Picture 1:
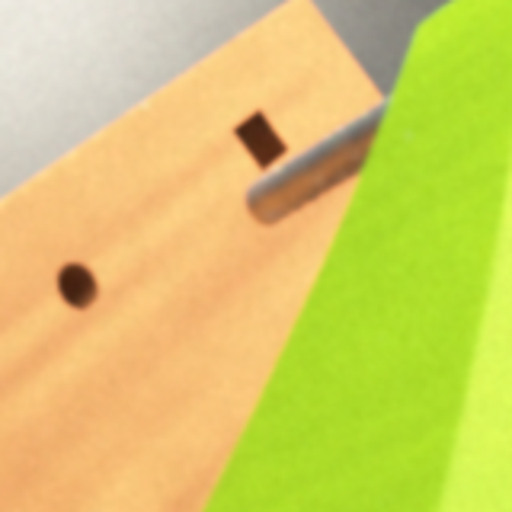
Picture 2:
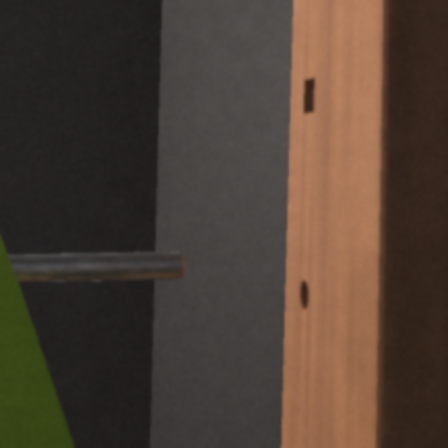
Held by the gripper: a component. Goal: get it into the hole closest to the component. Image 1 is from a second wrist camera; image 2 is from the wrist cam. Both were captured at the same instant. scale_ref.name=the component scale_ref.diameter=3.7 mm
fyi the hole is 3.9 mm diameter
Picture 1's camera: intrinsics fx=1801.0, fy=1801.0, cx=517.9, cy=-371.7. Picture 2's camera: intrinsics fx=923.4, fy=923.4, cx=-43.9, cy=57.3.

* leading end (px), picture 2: (182, 265)
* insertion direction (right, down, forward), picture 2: [1.00, 0.06, -0.07]

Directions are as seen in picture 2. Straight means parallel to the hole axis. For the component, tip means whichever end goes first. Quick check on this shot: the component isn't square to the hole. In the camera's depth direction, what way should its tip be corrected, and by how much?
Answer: Toward the camera, 3°

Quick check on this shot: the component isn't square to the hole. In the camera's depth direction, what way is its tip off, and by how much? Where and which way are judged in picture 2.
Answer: Away from the camera, 3°

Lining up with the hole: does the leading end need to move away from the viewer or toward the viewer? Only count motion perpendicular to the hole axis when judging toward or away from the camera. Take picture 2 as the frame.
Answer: away

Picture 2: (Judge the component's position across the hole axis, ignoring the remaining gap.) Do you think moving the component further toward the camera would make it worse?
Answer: Yes
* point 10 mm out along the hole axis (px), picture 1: (151, 228)
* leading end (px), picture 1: (260, 205)
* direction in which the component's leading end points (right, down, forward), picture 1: [-0.68, 0.54, 0.50]
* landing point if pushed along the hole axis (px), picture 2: (313, 274)

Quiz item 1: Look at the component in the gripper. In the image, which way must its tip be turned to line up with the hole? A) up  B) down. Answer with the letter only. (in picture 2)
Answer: B

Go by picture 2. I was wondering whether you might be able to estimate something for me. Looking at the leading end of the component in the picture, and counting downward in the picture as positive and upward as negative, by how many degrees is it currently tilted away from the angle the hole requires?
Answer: -5°
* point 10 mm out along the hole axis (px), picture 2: (230, 289)
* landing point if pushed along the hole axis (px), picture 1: (130, 305)
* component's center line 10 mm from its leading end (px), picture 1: (341, 155)
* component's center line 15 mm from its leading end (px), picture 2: (72, 267)
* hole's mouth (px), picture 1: (78, 286)
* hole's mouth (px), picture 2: (304, 295)
